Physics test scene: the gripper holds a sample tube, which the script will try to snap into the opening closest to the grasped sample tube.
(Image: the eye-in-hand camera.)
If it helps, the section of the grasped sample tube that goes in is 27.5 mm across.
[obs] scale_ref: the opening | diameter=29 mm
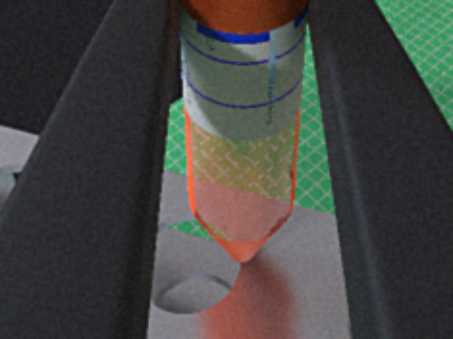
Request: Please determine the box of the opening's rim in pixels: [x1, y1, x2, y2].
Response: [135, 212, 240, 314]
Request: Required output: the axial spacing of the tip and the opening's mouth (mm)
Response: 0
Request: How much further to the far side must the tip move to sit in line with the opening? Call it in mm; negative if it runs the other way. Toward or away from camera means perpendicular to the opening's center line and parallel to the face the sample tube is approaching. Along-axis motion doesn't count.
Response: -1
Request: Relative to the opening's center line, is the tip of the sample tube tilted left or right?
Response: left
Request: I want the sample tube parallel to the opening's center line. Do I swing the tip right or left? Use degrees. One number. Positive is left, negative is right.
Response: -2
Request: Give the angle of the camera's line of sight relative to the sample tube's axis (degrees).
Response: 33
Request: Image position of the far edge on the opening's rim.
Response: [185, 212]
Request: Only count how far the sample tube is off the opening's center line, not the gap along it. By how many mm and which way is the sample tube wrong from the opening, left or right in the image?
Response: 15 mm right
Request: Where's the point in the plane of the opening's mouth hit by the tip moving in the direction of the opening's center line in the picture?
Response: [241, 250]
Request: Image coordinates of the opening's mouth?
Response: [188, 259]
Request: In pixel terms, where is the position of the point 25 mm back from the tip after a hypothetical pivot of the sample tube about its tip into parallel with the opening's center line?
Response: [237, 191]
